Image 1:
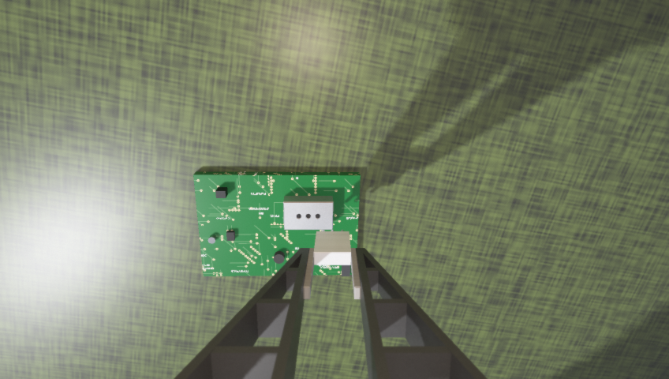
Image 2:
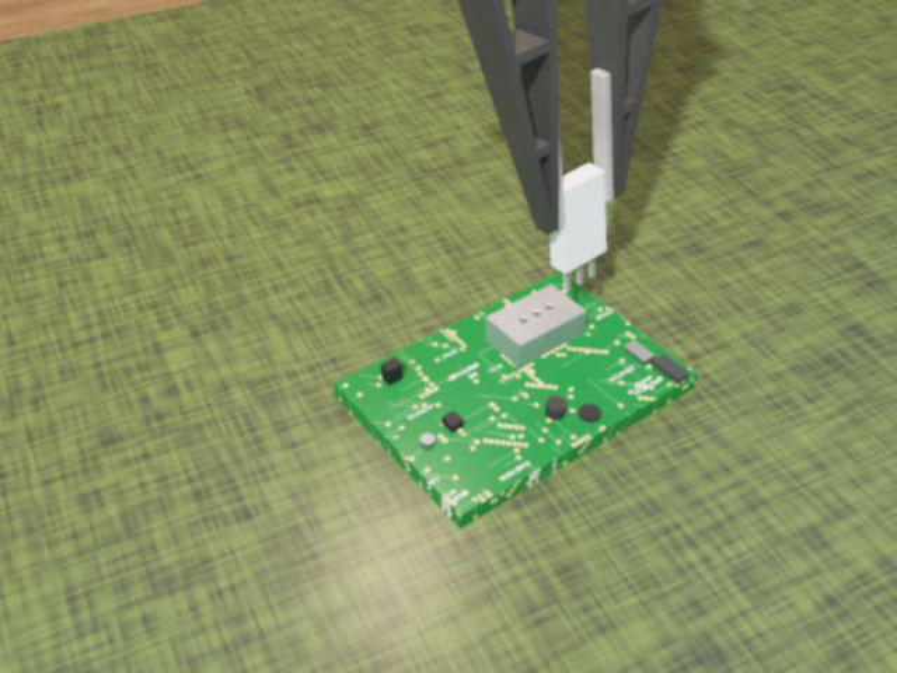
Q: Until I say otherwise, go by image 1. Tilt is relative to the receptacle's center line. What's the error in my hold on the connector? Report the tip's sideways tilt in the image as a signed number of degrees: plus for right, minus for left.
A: 3°

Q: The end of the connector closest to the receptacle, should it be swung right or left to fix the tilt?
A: It should be swung left.

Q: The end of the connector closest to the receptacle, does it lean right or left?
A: It leans right.

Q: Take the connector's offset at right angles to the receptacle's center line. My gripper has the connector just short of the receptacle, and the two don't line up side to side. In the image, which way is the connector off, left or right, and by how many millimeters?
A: Right, 12 mm

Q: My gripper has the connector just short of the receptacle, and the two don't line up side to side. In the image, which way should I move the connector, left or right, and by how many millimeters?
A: Left, 12 mm

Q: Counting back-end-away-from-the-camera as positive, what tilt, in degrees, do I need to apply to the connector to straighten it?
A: 7 degrees

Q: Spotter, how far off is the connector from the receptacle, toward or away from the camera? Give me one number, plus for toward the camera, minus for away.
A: -6 mm

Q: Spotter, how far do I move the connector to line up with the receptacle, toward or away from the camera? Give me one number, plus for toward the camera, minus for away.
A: +6 mm
